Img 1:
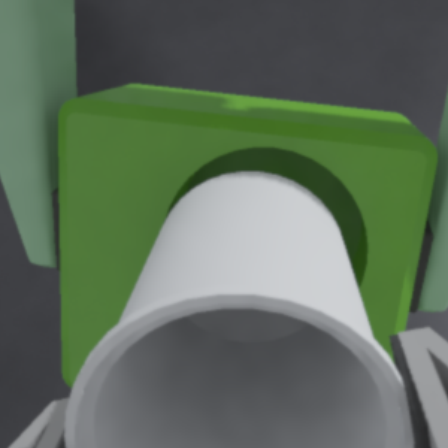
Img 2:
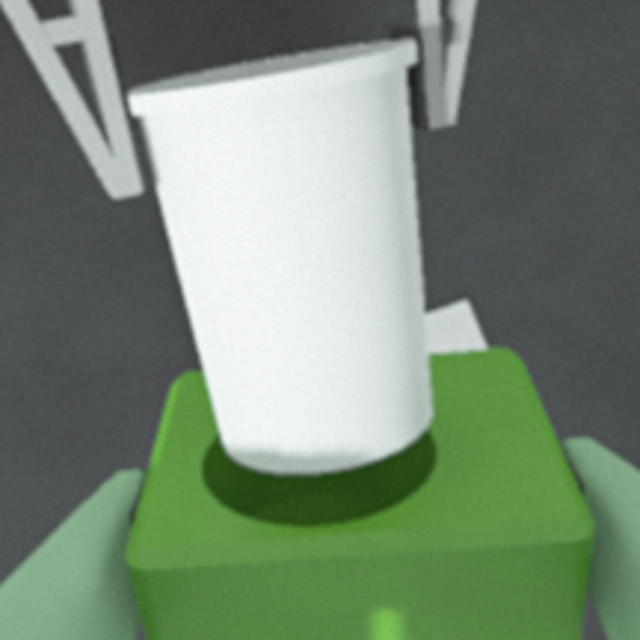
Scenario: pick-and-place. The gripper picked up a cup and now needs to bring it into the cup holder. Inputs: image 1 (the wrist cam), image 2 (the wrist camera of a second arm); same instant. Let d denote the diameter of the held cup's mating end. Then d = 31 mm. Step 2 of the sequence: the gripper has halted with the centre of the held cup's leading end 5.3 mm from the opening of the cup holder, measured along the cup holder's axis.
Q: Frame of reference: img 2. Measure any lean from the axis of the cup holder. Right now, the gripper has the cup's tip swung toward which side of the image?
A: Right
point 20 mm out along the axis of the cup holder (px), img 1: [253, 291]
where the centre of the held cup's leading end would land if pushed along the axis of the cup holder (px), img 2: [329, 451]
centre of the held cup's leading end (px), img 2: [327, 421]
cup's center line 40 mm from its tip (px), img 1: [242, 403]
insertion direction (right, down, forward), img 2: [0.09, 0.83, 0.55]
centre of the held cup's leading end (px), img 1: [250, 263]

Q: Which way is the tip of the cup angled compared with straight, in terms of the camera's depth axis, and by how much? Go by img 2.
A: Toward the camera, 6°
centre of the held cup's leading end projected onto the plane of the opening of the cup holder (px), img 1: [253, 254]

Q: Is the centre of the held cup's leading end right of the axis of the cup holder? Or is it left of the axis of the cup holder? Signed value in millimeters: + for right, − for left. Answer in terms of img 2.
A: 2
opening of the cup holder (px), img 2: [318, 454]
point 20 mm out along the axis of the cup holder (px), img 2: [306, 333]
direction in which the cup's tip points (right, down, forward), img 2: [0.16, 0.87, 0.46]
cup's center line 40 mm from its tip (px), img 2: [279, 138]
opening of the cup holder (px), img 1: [263, 252]

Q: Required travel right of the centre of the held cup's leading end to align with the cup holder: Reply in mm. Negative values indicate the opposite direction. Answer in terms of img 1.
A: 2

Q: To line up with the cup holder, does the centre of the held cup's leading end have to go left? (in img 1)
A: no
